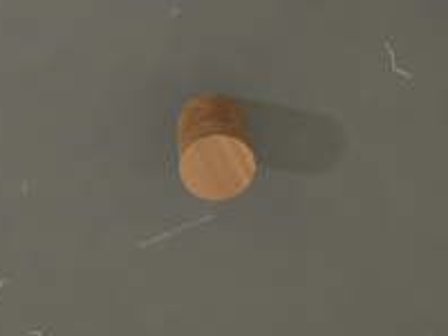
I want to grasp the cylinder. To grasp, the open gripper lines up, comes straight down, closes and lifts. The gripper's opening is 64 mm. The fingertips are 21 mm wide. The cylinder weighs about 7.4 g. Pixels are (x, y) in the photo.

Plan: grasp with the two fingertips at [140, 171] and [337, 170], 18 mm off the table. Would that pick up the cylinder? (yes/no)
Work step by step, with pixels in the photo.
Way in: clear.
The fingers overlap it by 12 mm from their tips.
Width at the pads: 22 mm
Once gripped, the pads press on it head-on.
Weight: about 7.4 g
Center of mass: [214, 145], 5 mm horizontally from the middle of where it's gripped
The pads can hold that.
Answer: yes
